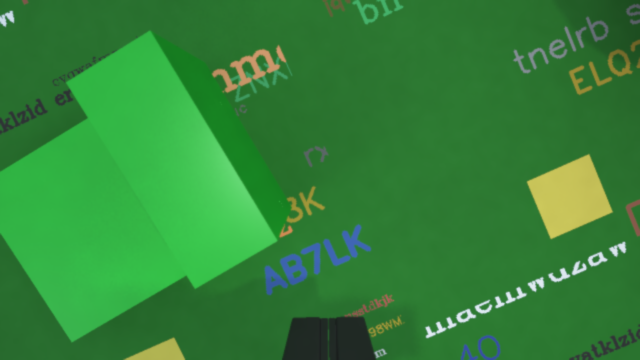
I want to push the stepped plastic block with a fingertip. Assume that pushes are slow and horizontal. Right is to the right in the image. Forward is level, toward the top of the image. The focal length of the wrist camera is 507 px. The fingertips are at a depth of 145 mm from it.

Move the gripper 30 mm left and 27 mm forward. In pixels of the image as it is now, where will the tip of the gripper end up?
(220, 237)

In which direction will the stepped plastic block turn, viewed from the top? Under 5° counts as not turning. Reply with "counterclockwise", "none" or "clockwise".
none
